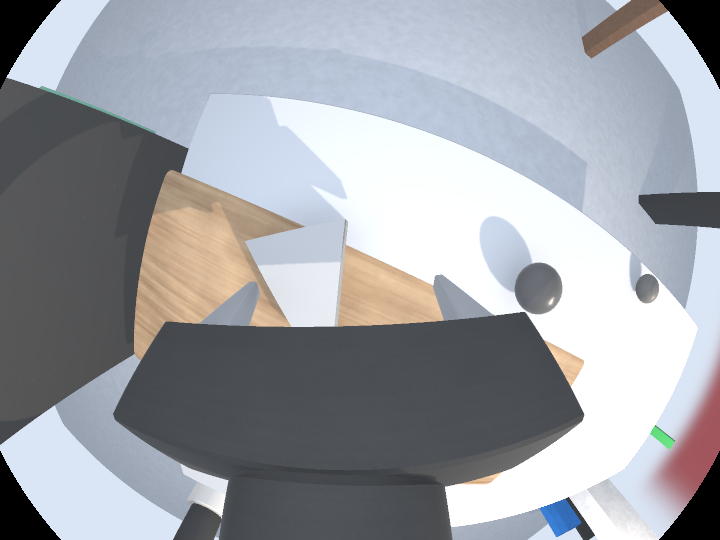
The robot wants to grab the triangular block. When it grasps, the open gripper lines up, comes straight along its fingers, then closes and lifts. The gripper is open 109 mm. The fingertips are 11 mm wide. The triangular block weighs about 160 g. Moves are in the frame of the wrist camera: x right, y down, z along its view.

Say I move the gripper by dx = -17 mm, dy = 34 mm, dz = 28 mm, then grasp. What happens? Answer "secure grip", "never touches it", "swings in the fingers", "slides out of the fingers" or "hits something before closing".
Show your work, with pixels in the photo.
Open fingertips: (254, 329) and (398, 327)
Their height above the table: 32 mm
Way in: clear.
The fingers overlap it by 16 mm from their tips.
Width at the pads: 26 mm
Once gripped, the pads press on it about 15° from head-on.
Weight: about 160 g
Center of mass: (310, 281)
The pads can hold that.
Answer: secure grip

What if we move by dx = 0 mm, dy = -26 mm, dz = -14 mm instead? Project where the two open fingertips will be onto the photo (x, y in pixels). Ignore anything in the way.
(249, 243) and (440, 235)

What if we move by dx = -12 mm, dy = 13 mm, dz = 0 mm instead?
(243, 307) and (415, 303)

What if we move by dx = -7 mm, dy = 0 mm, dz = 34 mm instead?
(266, 284) and (411, 279)

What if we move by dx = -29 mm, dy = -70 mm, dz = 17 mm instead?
(236, 191) and (383, 179)

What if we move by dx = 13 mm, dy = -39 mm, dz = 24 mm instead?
(289, 231) and (440, 226)

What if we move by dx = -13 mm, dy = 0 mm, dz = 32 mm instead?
(259, 284) and (403, 279)
